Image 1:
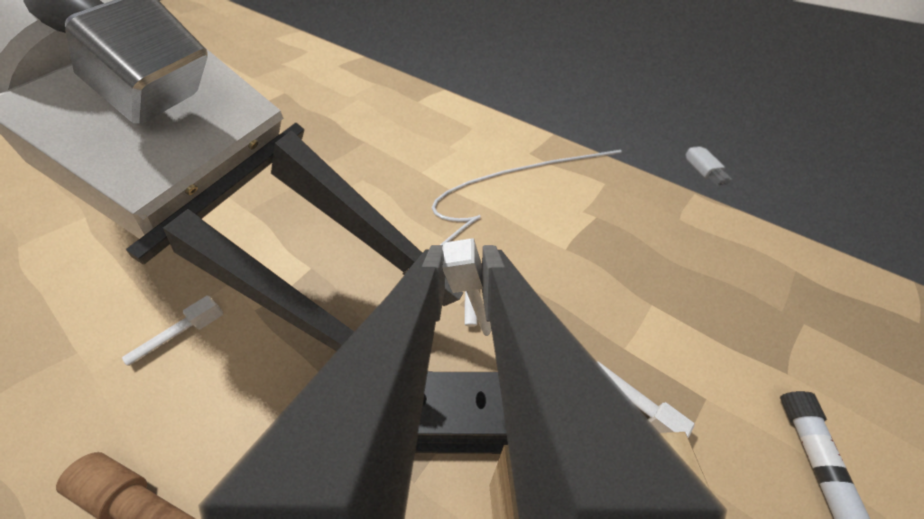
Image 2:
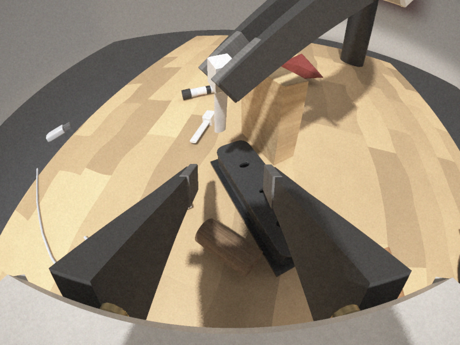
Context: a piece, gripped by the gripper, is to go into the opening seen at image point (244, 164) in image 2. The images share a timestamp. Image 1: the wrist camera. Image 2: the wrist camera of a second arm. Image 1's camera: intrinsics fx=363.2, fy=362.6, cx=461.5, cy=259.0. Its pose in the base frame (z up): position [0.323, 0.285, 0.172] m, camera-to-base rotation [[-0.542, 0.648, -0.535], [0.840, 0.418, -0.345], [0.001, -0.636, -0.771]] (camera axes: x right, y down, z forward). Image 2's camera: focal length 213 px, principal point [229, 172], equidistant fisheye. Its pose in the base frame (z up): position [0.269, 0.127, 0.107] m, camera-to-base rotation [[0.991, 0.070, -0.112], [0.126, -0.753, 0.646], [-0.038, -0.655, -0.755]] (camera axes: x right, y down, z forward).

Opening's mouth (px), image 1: [480, 400]
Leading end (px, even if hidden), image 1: [486, 328]
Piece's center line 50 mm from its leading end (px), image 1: [463, 266]
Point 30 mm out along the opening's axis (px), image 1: [483, 379]
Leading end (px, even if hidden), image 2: [220, 130]
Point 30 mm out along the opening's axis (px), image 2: [244, 139]
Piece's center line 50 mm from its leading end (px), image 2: [221, 73]
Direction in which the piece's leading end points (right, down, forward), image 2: [-0.05, 0.47, 0.88]
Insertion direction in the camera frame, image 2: [0.04, 0.65, 0.75]
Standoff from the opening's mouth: 45.1 mm
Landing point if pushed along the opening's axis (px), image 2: [223, 171]
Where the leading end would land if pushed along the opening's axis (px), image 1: [482, 366]
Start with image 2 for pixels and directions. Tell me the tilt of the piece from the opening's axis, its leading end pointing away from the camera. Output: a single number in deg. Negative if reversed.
13
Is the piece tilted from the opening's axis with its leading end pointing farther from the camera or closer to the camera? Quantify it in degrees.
Farther, 13°
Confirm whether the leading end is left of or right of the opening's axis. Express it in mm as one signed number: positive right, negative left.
-18.6
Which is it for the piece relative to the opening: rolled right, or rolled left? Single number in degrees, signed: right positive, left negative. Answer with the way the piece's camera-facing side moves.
0
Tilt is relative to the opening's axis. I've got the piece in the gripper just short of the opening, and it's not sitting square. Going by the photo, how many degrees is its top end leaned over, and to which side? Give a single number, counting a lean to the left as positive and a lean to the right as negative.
-5°
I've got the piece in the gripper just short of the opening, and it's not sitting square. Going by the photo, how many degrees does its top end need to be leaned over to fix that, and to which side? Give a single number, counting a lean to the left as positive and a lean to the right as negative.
5°
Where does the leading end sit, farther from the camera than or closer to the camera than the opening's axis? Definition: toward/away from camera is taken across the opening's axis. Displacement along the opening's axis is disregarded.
Closer
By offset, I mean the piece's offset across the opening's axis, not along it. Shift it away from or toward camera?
Away
